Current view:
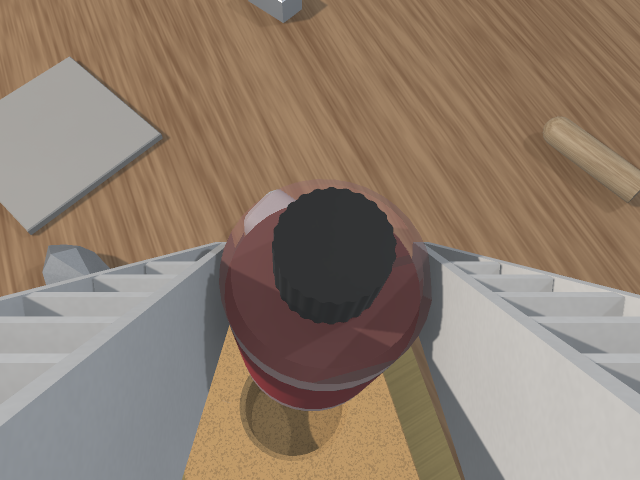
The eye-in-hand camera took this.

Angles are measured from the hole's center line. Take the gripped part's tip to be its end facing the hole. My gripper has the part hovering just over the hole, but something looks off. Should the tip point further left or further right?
Further right.
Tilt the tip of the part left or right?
Right
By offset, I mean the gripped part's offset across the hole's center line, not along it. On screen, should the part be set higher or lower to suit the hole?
higher
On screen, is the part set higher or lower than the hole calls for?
lower
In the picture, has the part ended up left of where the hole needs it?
No
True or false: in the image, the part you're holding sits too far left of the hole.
False
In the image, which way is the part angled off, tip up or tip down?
Tip up
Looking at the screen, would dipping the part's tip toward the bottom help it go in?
Yes
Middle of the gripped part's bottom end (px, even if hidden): [311, 339]
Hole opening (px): [293, 403]
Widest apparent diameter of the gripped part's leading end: 122 px
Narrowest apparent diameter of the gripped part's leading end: 120 px
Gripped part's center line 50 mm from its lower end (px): [325, 280]
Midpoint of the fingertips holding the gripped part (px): [322, 276]
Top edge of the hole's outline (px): [294, 355]
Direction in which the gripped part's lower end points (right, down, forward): [-0.06, 0.36, 0.93]
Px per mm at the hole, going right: 2.6
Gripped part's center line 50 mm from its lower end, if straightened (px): [307, 245]
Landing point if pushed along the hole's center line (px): [314, 409]
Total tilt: 8.0°
